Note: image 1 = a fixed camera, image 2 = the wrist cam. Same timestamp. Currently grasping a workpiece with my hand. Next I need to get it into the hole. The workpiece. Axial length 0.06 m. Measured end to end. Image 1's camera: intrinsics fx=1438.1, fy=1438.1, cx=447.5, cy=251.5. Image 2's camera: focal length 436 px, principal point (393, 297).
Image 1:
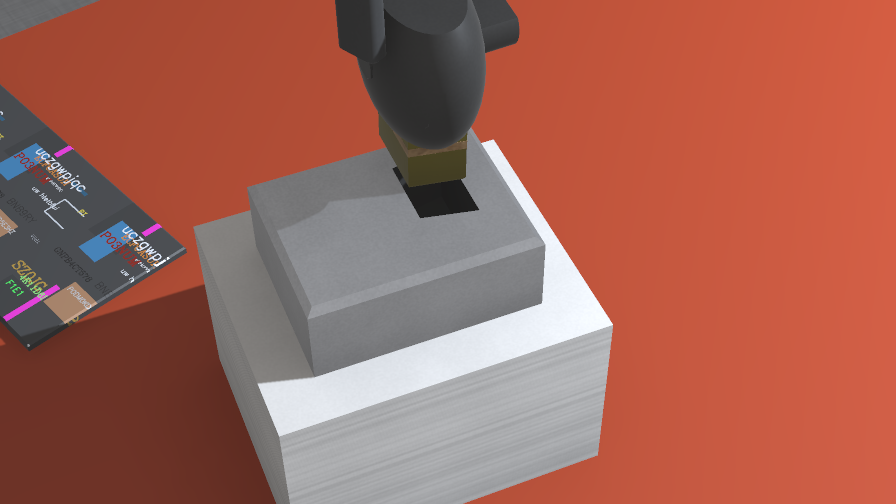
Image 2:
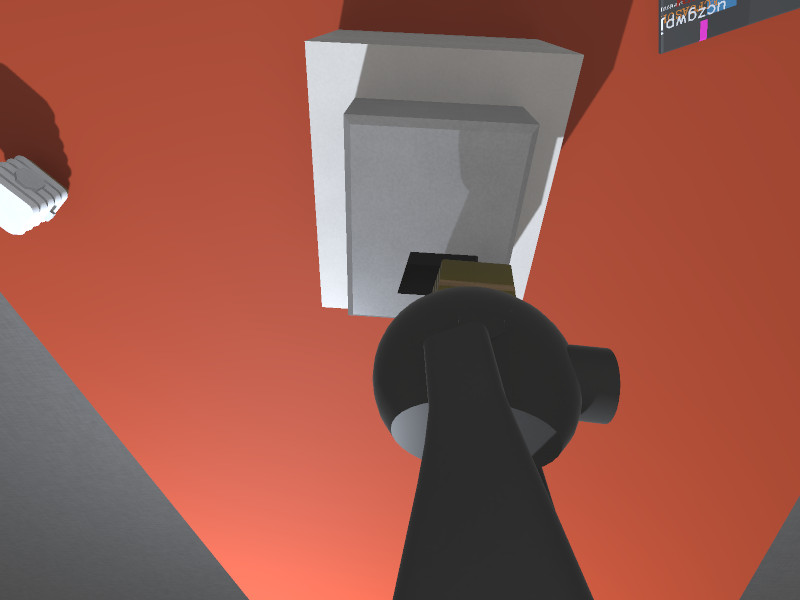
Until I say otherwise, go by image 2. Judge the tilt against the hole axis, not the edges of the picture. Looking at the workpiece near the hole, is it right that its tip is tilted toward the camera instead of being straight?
No
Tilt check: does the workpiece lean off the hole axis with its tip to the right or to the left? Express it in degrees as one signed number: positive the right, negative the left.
+5.2
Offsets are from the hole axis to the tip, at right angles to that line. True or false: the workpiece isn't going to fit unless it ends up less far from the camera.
True
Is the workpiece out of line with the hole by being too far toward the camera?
No
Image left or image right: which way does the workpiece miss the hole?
Image right
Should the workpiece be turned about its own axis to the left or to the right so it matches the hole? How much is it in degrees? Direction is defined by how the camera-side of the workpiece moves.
1.9 deg right
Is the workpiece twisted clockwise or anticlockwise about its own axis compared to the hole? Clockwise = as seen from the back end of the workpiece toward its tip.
anticlockwise
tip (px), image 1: (419, 154)
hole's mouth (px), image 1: (432, 185)
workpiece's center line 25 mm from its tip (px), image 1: (419, 90)
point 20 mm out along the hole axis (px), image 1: (431, 130)
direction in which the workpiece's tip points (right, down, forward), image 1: [-0.01, 0.61, 0.79]
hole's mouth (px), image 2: (441, 275)
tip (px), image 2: (473, 282)
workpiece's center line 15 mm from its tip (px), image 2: (473, 309)
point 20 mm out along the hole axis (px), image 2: (443, 312)
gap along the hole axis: 2.8 mm
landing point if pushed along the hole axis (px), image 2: (472, 277)
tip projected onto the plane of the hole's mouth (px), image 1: (419, 161)
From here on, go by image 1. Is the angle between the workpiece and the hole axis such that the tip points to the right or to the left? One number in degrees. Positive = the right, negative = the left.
-1.0
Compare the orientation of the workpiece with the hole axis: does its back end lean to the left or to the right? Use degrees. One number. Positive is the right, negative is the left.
+1.0
